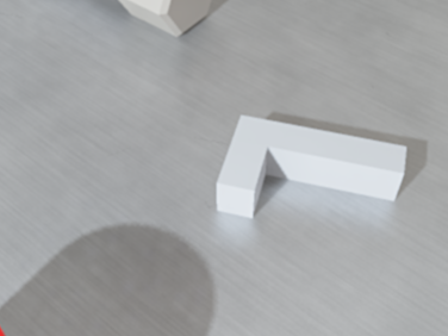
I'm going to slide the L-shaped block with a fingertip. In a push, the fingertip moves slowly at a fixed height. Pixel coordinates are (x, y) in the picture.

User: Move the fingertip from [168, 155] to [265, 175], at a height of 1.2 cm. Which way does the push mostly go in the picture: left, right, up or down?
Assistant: right

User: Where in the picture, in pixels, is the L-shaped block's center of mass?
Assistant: [298, 162]

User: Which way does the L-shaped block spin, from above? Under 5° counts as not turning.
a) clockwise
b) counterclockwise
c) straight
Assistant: b
